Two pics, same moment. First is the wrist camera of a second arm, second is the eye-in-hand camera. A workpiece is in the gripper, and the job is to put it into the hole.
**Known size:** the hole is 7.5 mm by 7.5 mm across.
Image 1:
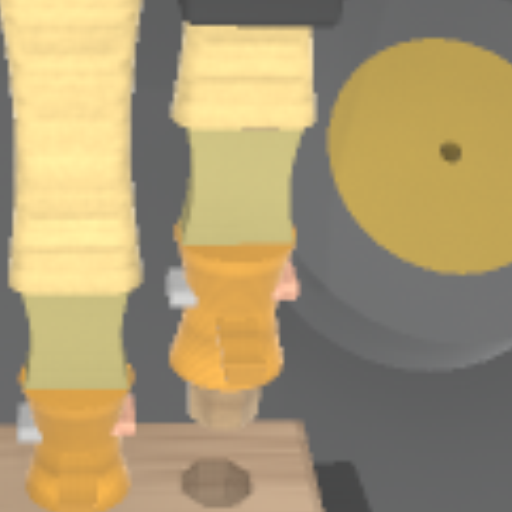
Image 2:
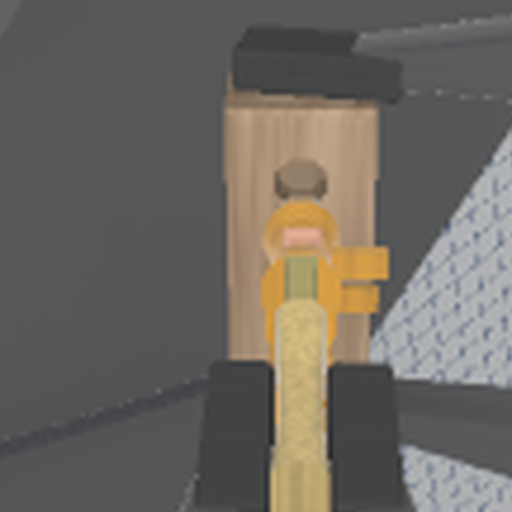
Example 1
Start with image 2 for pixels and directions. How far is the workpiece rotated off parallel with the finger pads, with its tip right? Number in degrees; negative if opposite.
0
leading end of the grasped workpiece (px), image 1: x=221, y=408
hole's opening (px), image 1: x=216, y=480
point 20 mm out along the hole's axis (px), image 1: x=230, y=329
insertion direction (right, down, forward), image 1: [0.04, 0.81, 0.58]
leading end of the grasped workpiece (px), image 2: x=301, y=217
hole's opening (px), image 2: x=301, y=185
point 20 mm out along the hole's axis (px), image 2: x=301, y=250
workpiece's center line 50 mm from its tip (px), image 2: x=300, y=432
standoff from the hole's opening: 10.1 mm
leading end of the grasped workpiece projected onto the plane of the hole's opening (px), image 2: x=301, y=186
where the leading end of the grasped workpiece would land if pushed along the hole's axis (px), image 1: x=215, y=480
